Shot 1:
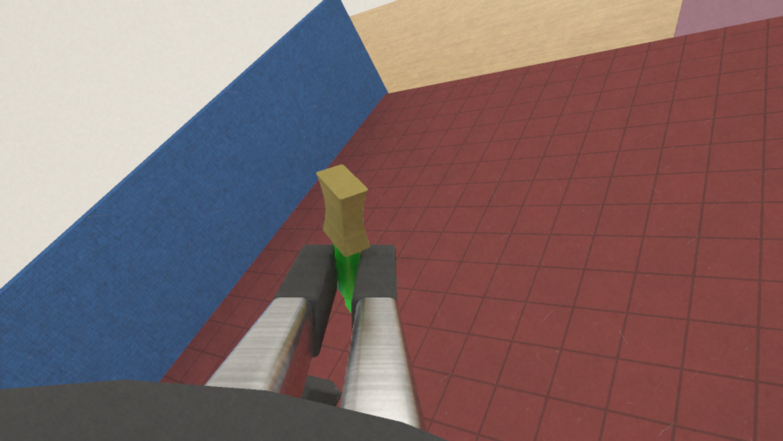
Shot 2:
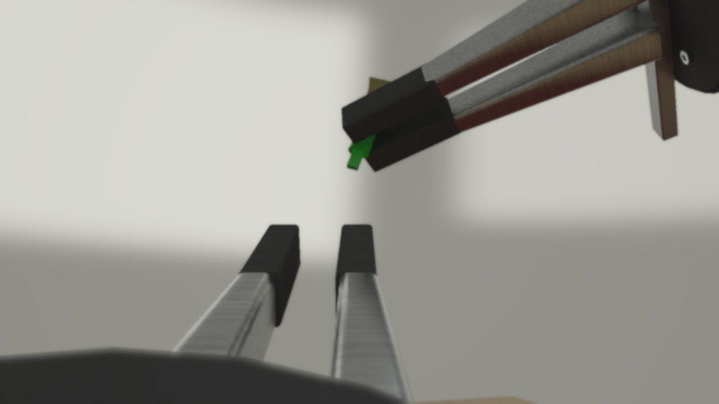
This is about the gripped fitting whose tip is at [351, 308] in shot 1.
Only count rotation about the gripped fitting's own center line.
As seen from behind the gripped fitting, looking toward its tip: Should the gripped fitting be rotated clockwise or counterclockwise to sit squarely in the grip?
Clockwise
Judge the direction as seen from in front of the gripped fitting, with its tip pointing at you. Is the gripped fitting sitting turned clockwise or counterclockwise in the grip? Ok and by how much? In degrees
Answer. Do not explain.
32° clockwise
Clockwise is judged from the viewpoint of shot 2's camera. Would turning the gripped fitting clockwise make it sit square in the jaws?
No
